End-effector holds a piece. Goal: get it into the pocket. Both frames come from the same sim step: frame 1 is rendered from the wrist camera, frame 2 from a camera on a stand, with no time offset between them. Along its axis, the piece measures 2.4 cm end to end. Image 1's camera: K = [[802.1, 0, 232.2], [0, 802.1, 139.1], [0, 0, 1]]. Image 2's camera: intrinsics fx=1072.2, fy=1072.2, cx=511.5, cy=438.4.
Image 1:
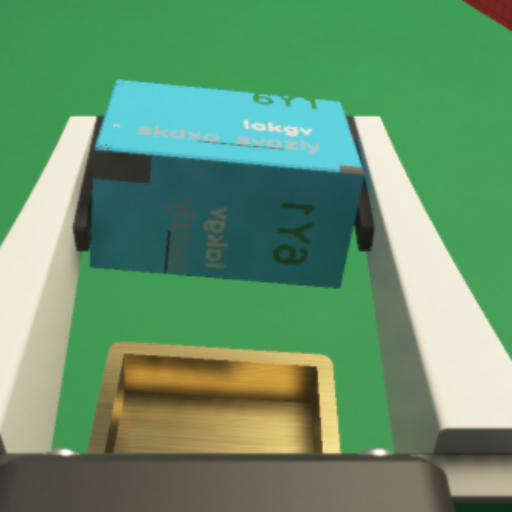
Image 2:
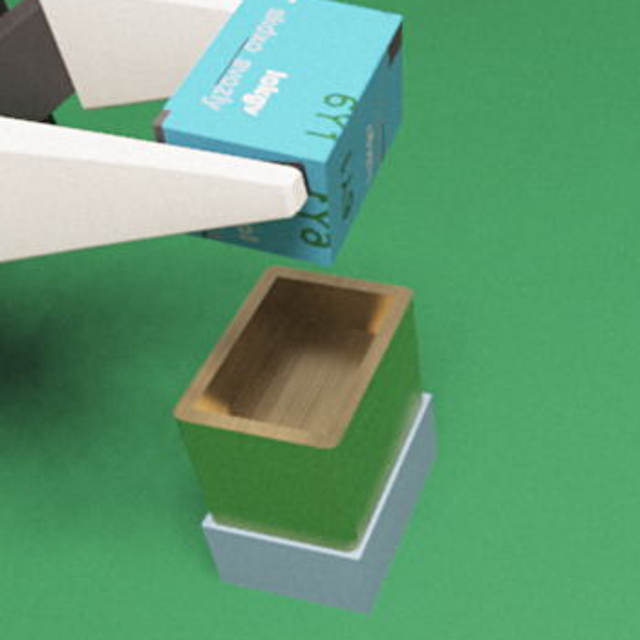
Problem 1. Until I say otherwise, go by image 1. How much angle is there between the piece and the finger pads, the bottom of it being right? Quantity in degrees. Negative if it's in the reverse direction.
-6
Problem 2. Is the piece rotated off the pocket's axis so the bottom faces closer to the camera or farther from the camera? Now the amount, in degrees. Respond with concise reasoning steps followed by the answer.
Bottom at (216, 233)
20 mm back along its center line: (227, 142)
If it were straight, that would be at (221, 148)
The difference has a component of 6.8 px farther from the camera
At about 2.98 px/mm, that's 6.8 / 2.98 = 2.3 mm
Its tail end leans asin(2.3 / 20) = 7° that way, so its bottom points closer to the camera
Final answer: 7° closer
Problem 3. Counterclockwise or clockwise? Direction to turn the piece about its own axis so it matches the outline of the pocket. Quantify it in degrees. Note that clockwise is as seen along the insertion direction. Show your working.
Across its bottom, its midline runs from (100, 223) to (330, 243)
Matched to the pocket, that would run from (101, 221) to (330, 246)
So it's rolled about 2° counterclockwise
Final answer: 2° clockwise
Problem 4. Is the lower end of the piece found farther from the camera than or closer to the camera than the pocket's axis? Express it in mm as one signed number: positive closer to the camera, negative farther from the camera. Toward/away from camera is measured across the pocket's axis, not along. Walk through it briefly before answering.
Image 1: bottom at (216, 233), pocket at (217, 413)
Image 2: bottom at (295, 174), pocket at (299, 349)
Let g be the gap along the axis, d the offset away from image 1's camera, and s the offset to the right in image 1
s ≈ -2.4 mm
In image 1 it looks 33.1 mm out along the axis: 0.62 g + 0.78 d + 0.01 s = 33.1
In image 2 it looks 33.4 mm out along the axis: 0.74 g - 0.34 d - 0.58 s = 33.4
Solving: g = 46.0 mm, d = 5.9 mm
Final answer: -5.9
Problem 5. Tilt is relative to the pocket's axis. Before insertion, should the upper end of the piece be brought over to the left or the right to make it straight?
left
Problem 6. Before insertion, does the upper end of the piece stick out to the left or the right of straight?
right
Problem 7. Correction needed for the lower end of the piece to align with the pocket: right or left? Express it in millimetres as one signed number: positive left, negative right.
-2.4
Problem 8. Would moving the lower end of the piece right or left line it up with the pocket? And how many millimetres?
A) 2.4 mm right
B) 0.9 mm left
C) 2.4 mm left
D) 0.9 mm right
A
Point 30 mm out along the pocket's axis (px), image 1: (223, 314)
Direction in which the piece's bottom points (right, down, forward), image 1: [-0.11, 0.89, 0.44]
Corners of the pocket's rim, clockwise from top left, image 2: (277, 276), (396, 296), (325, 434), (192, 408)
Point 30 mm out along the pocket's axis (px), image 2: (276, 243)
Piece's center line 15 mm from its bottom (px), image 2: (289, 109)
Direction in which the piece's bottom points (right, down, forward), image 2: [-0.09, 0.60, 0.79]
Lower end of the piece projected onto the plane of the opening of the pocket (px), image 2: (327, 346)
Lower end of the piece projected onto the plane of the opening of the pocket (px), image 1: (207, 391)
